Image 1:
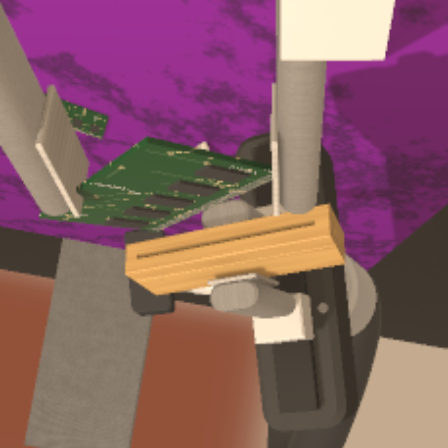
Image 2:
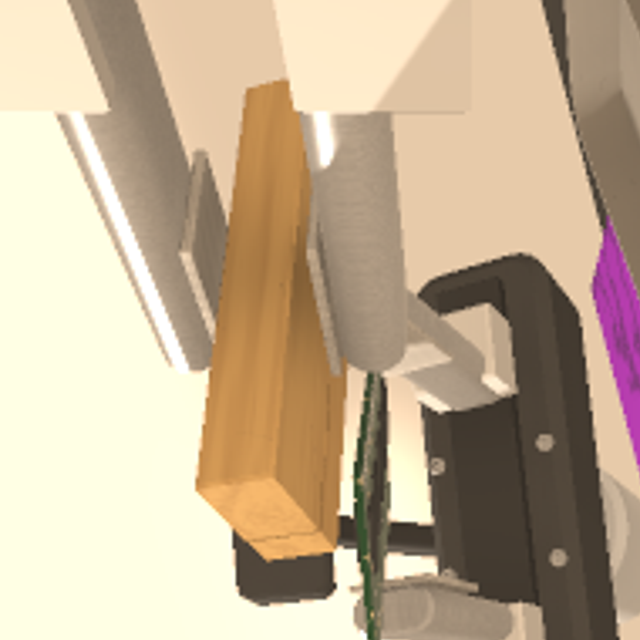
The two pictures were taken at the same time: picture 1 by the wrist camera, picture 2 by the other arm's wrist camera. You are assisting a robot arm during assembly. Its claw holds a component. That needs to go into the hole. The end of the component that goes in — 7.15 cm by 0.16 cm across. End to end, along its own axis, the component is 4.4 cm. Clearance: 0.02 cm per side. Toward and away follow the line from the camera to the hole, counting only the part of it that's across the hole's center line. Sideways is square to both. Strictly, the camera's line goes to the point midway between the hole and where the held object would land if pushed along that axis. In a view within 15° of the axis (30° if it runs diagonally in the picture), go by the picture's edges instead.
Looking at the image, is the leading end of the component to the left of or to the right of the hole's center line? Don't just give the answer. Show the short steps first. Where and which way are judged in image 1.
Leading end at [212, 204], hole at [221, 240]
Gap along the axis ≈ 21.0 mm
Pushed straight in, it lands at [238, 233]
Its miss has a component of 17.2 px to the right
Scale that way ≈ 2.74 px/mm
Offset = 17.2 / 2.74 = 6.3 mm
=> right
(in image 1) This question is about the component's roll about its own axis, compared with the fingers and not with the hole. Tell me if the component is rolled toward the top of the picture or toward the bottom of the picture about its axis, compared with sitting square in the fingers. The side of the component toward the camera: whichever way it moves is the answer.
up
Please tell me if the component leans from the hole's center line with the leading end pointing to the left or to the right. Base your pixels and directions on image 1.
right
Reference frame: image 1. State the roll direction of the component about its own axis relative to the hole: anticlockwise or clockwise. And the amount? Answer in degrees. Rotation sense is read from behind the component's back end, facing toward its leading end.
6° clockwise
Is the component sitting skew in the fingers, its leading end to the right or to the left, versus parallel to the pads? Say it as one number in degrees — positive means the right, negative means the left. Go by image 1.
47
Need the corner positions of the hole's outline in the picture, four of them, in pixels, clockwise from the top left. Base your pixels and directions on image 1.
[139, 253], [311, 220], [312, 225], [139, 258]
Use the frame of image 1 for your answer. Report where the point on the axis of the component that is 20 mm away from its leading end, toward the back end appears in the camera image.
[159, 196]
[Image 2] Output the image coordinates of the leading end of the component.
[367, 392]
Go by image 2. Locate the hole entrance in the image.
[317, 354]
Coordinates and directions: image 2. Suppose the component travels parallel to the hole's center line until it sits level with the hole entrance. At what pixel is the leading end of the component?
[327, 323]
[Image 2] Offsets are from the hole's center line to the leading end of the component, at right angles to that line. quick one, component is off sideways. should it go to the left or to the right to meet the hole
to the left
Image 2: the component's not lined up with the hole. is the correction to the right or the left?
to the left
